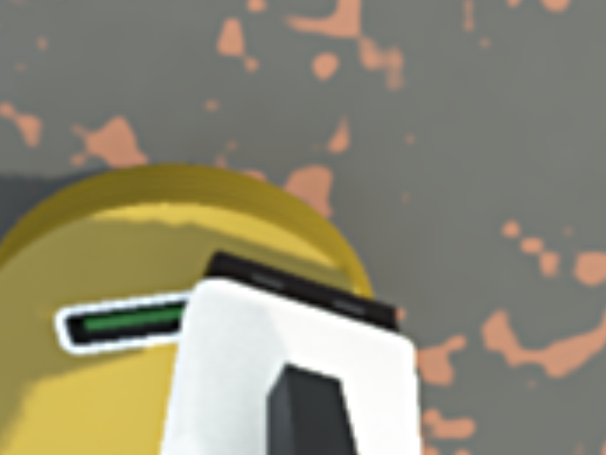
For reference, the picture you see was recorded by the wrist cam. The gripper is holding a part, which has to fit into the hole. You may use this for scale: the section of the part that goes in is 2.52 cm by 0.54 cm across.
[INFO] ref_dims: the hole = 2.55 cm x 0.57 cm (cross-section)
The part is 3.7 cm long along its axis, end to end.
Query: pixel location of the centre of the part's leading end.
(301, 291)
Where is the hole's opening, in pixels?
(158, 319)
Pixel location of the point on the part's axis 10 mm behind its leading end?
(298, 349)
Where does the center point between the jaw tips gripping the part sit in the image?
(277, 430)
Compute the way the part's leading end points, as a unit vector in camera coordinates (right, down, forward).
[0.04, -0.60, 0.80]
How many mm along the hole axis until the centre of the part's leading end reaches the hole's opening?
7 mm
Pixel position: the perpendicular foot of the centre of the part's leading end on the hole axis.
(155, 353)
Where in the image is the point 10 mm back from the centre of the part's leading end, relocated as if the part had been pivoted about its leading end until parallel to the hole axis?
(304, 341)
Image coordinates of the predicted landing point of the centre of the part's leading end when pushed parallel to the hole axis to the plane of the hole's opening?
(298, 260)
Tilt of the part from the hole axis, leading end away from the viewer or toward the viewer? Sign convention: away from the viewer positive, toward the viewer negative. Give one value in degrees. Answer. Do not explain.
-7
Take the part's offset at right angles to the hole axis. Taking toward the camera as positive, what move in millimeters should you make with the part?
-10 mm
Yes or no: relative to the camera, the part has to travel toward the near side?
No
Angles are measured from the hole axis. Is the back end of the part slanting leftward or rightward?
It slants leftward.
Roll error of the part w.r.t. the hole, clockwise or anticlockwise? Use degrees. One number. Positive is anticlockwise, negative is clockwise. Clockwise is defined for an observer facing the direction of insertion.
-30
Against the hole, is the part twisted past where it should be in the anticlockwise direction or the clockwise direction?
clockwise
